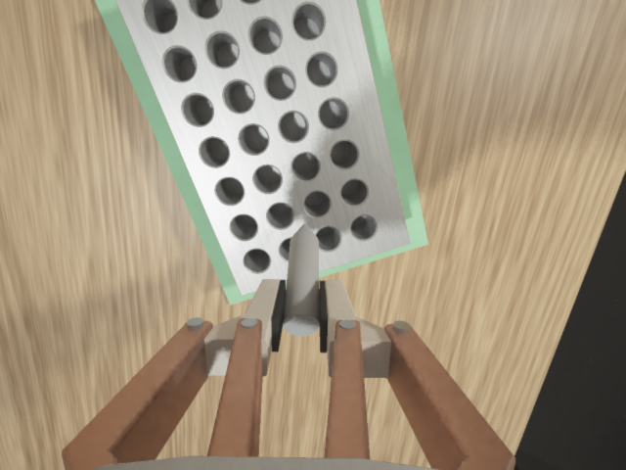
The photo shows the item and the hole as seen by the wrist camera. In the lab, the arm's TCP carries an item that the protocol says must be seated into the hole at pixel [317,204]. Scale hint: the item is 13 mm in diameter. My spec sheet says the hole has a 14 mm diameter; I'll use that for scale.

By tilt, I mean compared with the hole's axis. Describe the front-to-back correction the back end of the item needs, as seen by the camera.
Leaning toward the camera
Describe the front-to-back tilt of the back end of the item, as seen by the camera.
Leaning away from the camera
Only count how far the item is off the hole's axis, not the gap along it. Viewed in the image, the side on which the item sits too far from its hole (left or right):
Left
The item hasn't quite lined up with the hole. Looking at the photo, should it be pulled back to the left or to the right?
It should be pulled back to the right.
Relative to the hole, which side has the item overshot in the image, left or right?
Left
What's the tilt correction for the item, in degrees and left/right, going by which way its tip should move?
8.5° left
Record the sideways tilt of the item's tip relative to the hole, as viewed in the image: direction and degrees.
Right, 8.5°
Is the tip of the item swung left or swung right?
It's swung right.
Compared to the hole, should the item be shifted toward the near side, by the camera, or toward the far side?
Toward the near side, 3.9 mm.
